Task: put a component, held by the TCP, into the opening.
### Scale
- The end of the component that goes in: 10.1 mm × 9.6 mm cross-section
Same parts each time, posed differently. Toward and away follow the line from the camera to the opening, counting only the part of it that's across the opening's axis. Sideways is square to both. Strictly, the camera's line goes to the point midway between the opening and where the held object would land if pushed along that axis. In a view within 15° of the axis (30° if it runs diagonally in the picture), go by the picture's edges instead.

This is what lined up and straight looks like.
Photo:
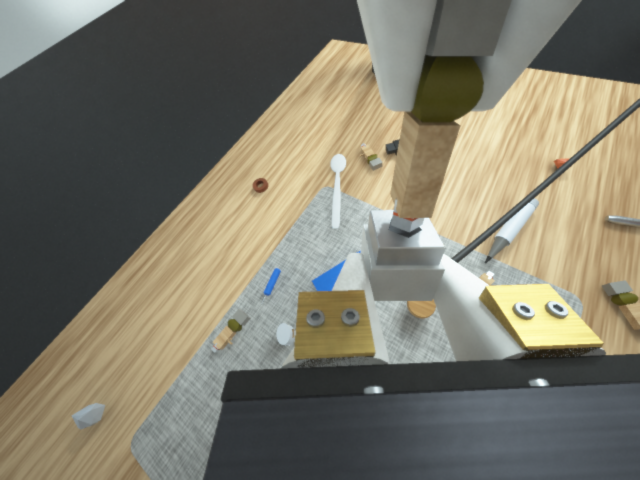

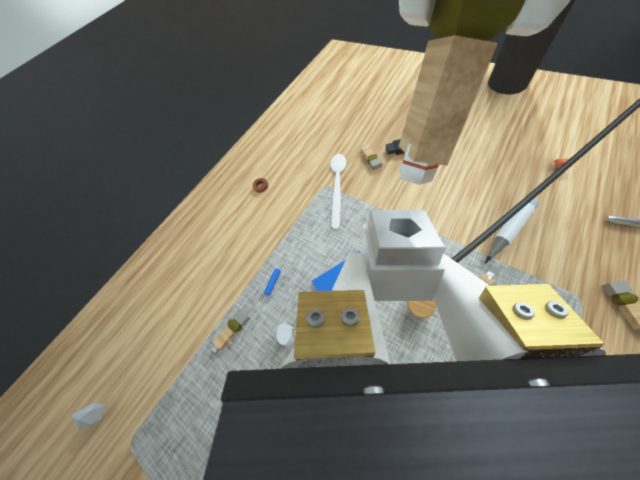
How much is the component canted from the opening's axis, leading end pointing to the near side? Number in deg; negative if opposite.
6

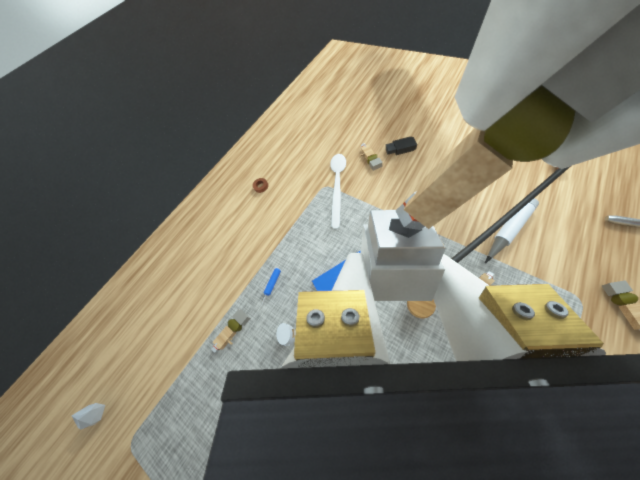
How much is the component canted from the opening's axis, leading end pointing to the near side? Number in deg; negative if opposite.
-10

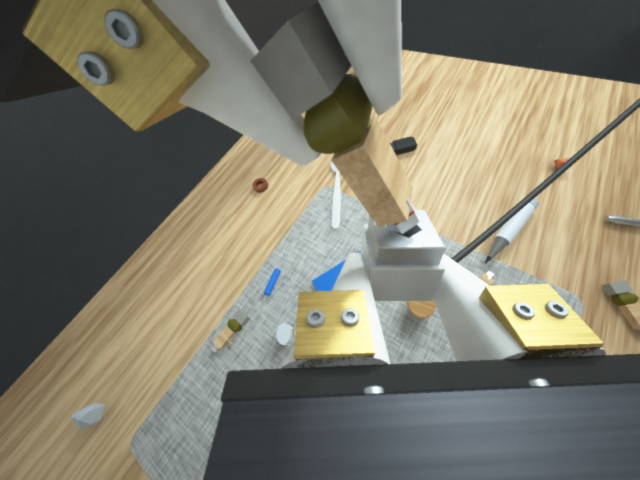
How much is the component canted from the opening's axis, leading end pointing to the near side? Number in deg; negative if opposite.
-15

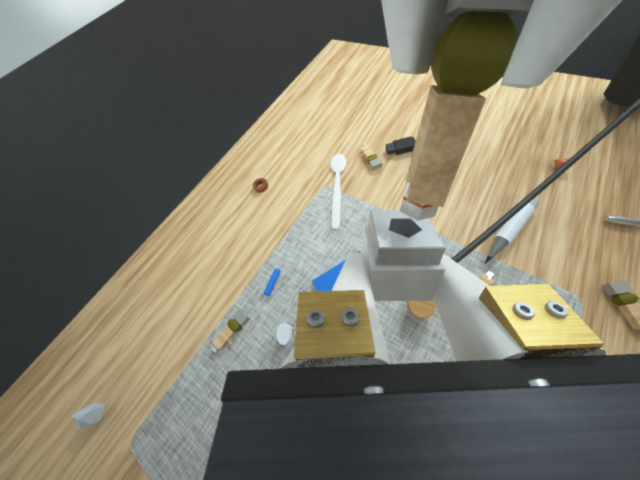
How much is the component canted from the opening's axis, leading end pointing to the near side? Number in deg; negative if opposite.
1
